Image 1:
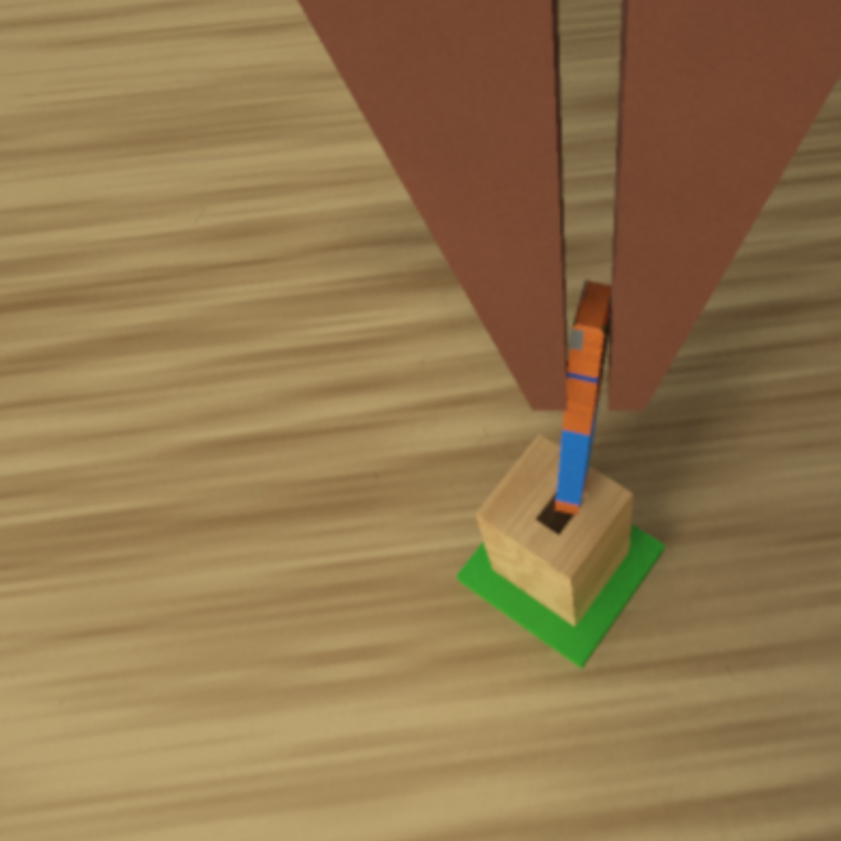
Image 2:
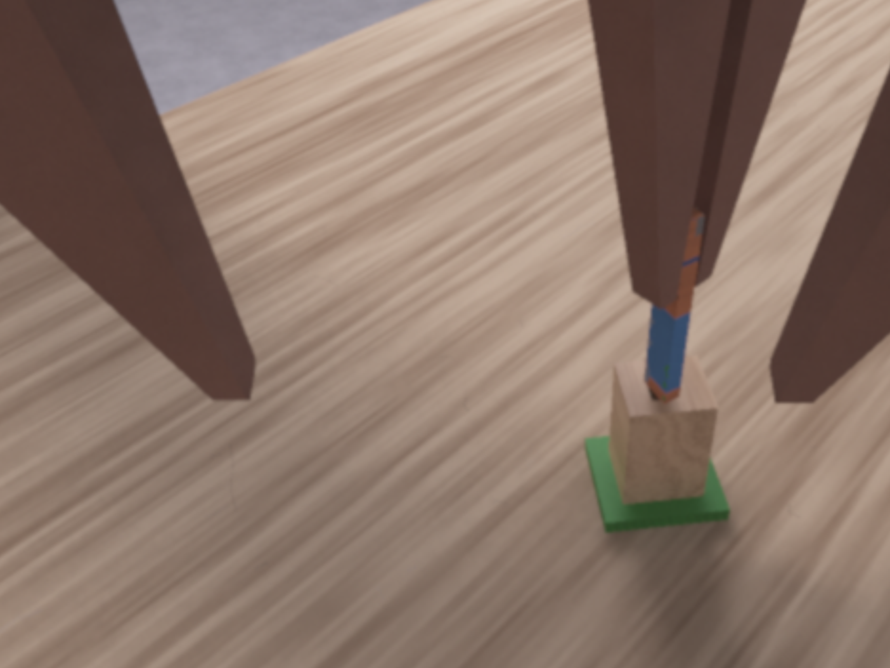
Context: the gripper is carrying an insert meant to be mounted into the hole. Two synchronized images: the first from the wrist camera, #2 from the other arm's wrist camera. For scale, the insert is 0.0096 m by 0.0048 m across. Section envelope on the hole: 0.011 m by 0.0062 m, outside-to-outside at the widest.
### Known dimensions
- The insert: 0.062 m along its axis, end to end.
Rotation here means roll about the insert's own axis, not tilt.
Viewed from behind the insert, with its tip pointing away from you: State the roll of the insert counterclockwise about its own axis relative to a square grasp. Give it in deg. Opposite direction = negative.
-11.8
